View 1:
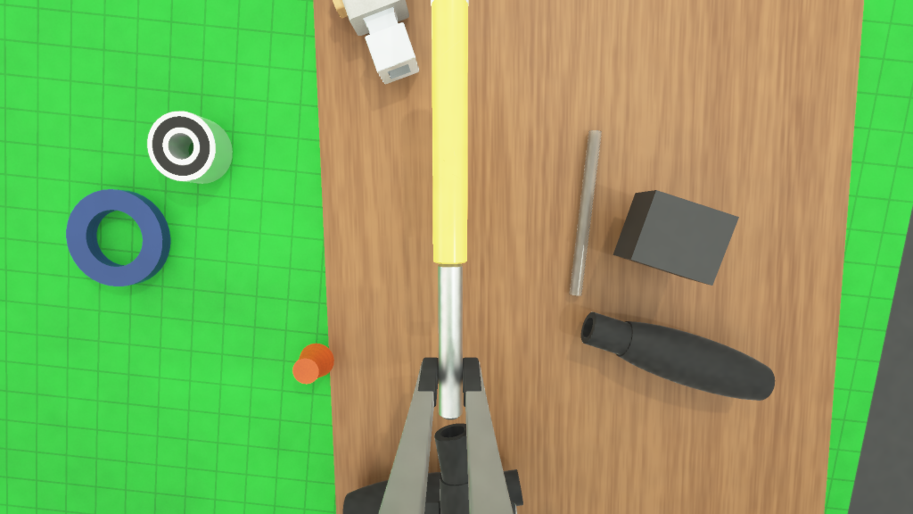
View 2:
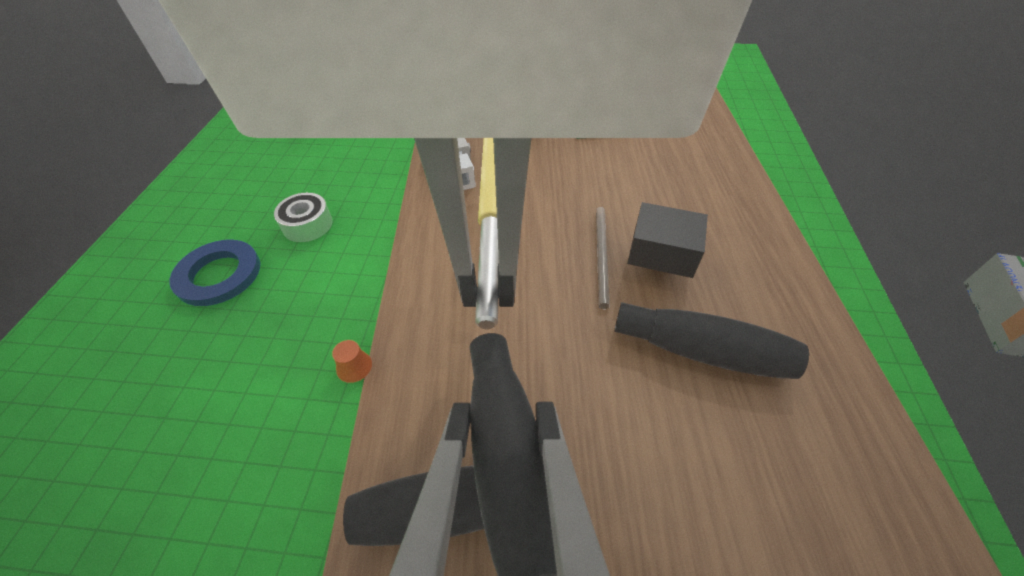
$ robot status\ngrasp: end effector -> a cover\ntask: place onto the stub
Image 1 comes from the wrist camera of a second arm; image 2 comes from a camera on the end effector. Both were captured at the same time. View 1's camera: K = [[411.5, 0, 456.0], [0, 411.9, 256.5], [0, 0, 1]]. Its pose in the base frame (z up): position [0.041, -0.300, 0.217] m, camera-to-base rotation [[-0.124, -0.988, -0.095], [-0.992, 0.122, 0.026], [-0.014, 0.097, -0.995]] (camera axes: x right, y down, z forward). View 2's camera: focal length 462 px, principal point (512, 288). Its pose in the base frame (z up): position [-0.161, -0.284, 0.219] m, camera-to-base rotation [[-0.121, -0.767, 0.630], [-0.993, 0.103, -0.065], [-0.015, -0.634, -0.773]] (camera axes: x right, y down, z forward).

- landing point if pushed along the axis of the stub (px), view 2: (488, 328)
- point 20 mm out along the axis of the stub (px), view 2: (484, 364)
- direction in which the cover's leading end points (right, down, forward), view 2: [-0.18, -0.70, 0.69]
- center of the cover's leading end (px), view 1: (452, 431)
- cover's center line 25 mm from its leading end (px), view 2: (497, 393)
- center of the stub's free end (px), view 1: (450, 415)
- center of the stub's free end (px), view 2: (486, 324)
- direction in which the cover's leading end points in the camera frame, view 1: [-0.18, -0.98, 0.00]
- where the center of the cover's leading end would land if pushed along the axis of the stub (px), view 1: (452, 412)
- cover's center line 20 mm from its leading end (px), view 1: (461, 476)
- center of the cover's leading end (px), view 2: (488, 344)
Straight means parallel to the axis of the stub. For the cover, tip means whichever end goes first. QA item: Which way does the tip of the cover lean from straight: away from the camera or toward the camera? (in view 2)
The tip leans 7° away from the camera.
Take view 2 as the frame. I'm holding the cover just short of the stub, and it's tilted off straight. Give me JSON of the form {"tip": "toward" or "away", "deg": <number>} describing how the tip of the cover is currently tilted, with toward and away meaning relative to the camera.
{"tip": "away", "deg": 7}
